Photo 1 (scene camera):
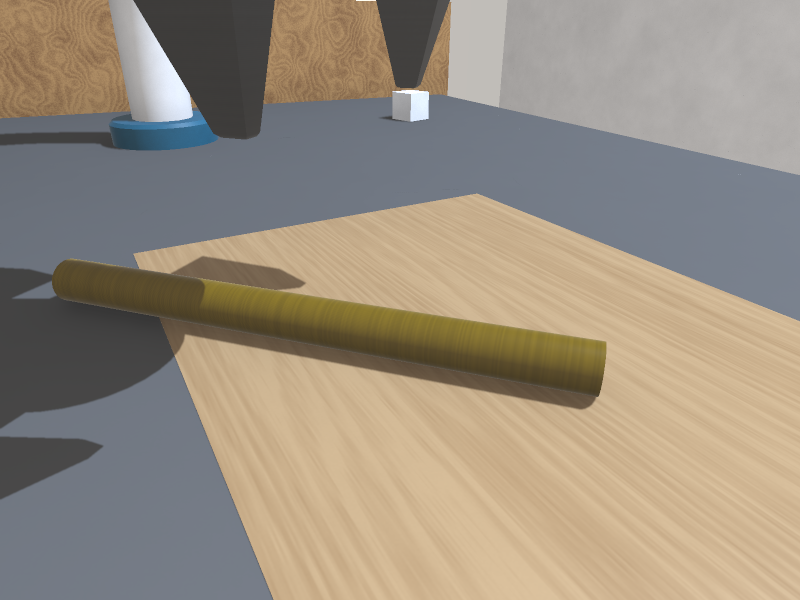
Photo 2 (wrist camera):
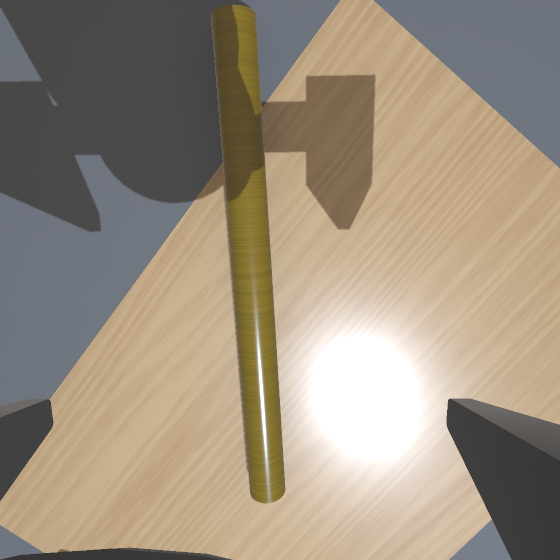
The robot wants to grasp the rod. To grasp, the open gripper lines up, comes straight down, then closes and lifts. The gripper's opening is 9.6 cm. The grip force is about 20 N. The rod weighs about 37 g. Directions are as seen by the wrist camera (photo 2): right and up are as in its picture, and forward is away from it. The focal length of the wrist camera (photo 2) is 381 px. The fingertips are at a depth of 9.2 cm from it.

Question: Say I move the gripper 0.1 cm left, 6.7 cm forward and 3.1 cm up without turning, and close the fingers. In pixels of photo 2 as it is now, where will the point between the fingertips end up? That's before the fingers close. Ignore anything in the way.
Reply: [258, 282]

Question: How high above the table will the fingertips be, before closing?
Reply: 0.6 cm

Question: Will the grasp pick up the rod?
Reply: Yes.

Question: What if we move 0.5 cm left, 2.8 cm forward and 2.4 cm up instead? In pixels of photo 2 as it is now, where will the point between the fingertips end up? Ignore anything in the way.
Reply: [238, 304]

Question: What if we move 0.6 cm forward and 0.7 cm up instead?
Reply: [249, 377]

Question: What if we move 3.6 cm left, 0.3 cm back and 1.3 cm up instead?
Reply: [93, 363]

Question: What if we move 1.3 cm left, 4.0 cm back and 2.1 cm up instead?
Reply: [130, 357]
